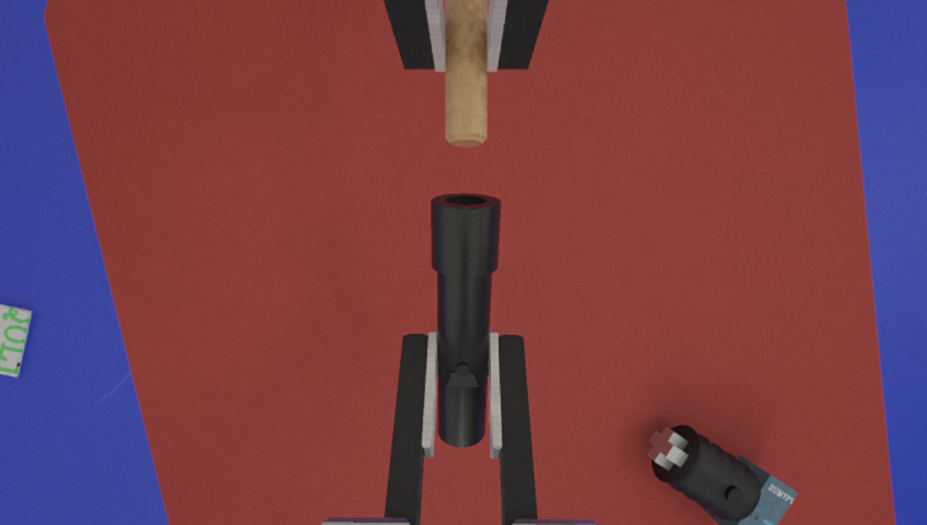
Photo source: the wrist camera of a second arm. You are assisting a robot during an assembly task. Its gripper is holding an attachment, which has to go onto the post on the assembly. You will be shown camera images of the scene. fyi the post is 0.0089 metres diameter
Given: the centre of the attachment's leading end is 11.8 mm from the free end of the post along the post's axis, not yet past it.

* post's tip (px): (466, 143)
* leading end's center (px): (466, 200)
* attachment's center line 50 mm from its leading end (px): (462, 389)
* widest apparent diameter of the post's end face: 31 px
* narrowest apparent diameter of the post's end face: 7 px
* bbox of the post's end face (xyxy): [450, 139, 481, 146]
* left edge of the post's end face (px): (450, 143)
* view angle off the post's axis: 77°
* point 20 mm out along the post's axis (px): (466, 237)
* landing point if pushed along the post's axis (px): (466, 145)
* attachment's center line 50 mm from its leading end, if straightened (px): (466, 423)

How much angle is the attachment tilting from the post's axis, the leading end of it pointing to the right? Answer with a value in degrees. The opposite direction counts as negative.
1

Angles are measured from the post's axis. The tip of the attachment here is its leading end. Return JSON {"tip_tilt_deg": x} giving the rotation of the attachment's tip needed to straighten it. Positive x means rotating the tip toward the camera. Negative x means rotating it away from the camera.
{"tip_tilt_deg": -18}

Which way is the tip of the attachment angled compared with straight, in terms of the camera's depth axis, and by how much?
Toward the camera, 18°

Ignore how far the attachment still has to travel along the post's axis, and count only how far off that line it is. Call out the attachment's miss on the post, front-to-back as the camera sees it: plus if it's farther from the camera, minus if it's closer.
+1.8 mm
